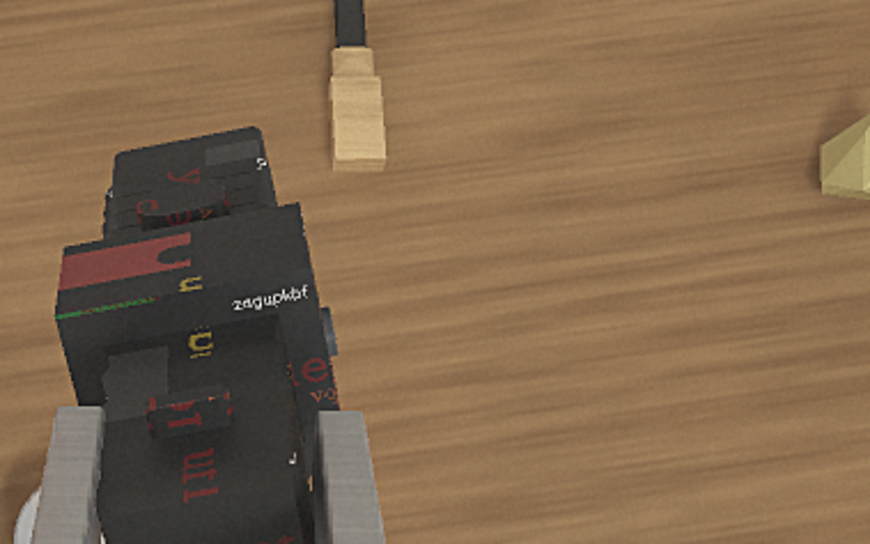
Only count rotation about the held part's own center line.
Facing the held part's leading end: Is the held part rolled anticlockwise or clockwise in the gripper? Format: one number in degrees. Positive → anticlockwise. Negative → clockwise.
-12
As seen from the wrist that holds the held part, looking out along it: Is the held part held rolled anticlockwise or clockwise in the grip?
Anticlockwise
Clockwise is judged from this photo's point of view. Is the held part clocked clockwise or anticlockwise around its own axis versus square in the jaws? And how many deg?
Anticlockwise, 12°
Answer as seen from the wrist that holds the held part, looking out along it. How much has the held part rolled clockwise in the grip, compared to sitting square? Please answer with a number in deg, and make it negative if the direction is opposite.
-12
